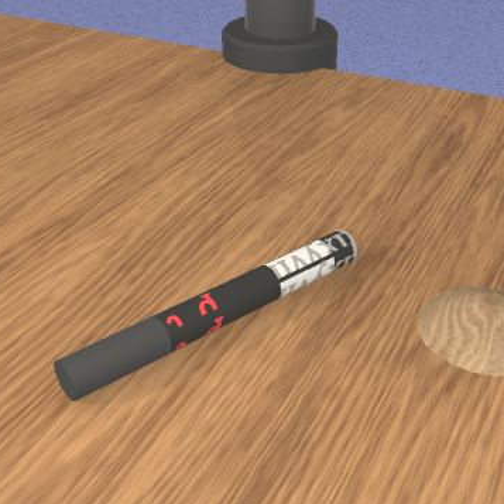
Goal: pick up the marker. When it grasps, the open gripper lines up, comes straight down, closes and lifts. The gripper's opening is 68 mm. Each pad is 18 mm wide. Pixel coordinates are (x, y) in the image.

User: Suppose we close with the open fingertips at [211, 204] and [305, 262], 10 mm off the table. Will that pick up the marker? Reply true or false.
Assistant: false
